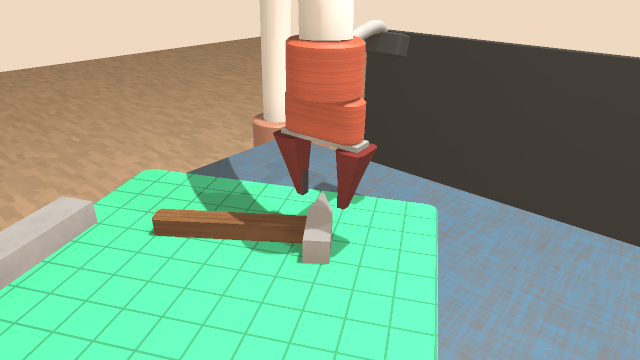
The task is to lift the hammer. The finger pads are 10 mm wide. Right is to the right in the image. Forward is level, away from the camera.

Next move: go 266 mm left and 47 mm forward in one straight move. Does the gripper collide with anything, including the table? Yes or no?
No
